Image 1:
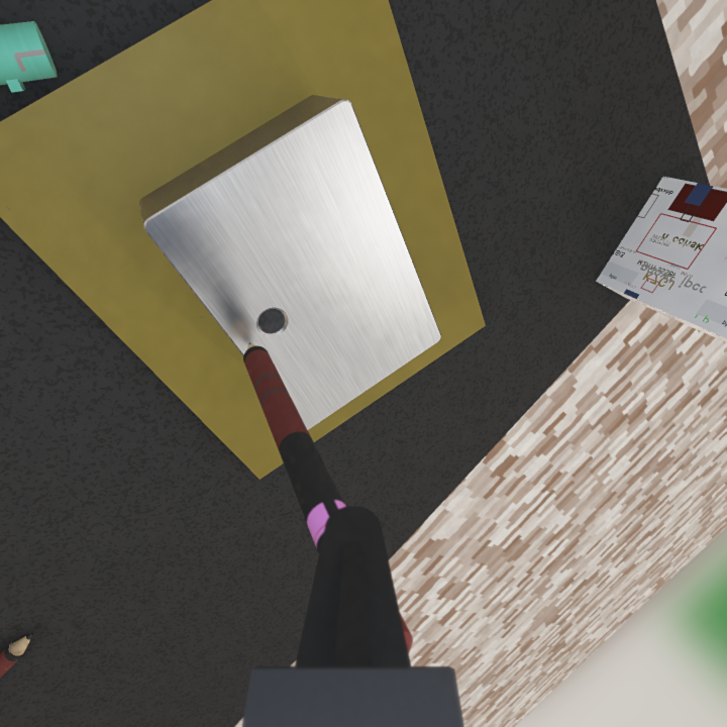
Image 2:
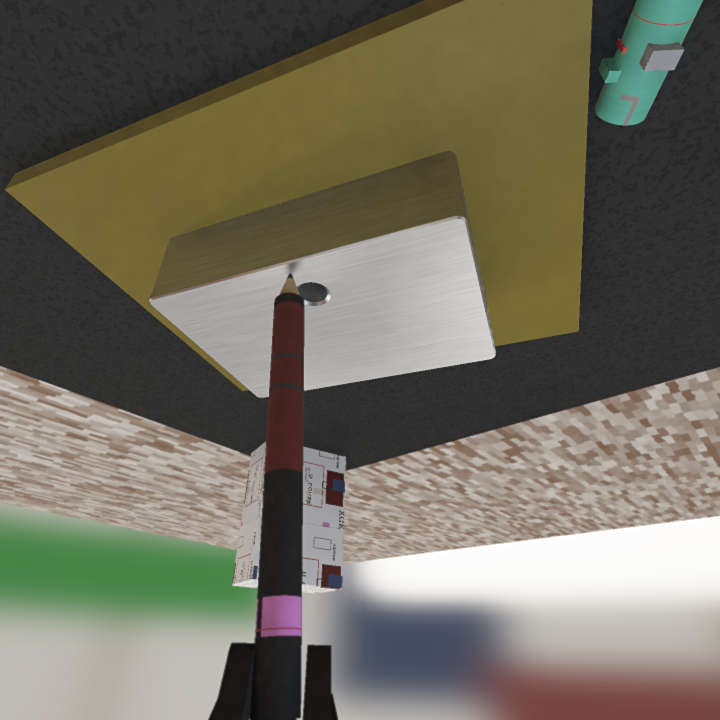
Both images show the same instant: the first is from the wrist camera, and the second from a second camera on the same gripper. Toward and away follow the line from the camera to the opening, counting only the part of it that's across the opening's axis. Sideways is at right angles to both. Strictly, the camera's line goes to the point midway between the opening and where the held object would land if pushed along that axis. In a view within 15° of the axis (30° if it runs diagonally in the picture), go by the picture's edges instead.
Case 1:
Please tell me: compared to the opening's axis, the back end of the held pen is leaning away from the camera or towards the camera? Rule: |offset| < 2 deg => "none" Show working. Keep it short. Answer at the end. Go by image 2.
Leading end at (290, 274)
50 mm back along its center line: (285, 419)
If it were straight, that would be at (271, 423)
The difference has a component of 4.1 px towards the camera
At about 1.69 px/mm, that's 4.1 / 1.69 = 2.4 mm
Its back end leans asin(2.4 / 50) = 3° that way, so its leading end points away from the camera
So: Towards

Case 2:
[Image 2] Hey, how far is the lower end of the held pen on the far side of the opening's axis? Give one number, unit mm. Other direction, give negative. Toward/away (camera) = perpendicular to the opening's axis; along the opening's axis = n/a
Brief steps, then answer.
Image 2: leading end at (290, 274), opening at (312, 294)
Image 1: leading end at (250, 343), opening at (272, 322)
Let g be the gap along the axis, d the offset away from image 2's camera, and s the offset to the right in image 2
s ≈ -7.5 mm
In image 2 it looks -5.5 mm out along the axis: 0.76 g + 0.64 d + 0.02 s = -5.5
In image 1 it looks -11.1 mm across the axis (right is positive): 0.88 d + 0.48 s = -11.1
Solving: g = 0.1 mm, d = -8.5 mm
So: -8.5

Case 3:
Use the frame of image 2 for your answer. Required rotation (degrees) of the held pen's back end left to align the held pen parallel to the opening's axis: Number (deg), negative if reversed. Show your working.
Leading end at (290, 274)
50 mm back along its center line: (285, 419)
If it were straight, that would be at (271, 423)
The difference has a component of 13.5 px right
At about 4.07 px/mm, that's 13.5 / 4.07 = 3.3 mm
Its back end leans asin(3.3 / 50) = 4° that way, so its leading end points left
So: 4

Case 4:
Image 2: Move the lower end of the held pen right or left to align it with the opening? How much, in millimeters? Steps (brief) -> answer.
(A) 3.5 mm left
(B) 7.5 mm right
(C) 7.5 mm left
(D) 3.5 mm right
Leading end at (290, 274), opening at (312, 294)
Gap along the axis ≈ 0.2 mm
Pushed straight in, it lands at (290, 273)
Its miss has a component of 24.0 px left
Scale that way ≈ 3.18 px/mm
Offset = 24.0 / 3.18 = 7.5 mm
So: B
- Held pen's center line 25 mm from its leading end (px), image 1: (264, 375)
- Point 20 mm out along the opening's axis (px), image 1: (288, 347)
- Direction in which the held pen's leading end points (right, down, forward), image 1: [-0.36, -0.43, 0.83]
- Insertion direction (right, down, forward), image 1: [-0.40, -0.48, 0.78]
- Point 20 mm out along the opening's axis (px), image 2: (307, 345)
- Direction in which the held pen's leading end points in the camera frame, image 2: [-0.05, -0.82, 0.57]
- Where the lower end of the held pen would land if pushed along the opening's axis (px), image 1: (250, 343)

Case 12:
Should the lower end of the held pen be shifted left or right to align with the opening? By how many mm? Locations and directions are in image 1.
10.9 mm right
